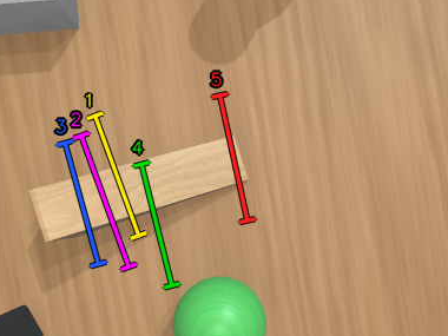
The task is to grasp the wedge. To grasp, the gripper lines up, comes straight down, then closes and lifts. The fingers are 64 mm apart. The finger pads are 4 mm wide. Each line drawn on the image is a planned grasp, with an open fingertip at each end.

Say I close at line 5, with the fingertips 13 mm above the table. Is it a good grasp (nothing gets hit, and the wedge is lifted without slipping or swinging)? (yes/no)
no
